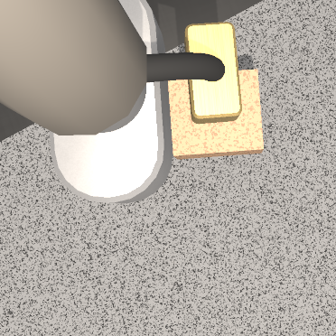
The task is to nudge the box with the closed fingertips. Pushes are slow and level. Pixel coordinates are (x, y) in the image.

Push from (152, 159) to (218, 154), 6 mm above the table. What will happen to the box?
It slides, and turns counterclockwise by about 30° (seen from above).
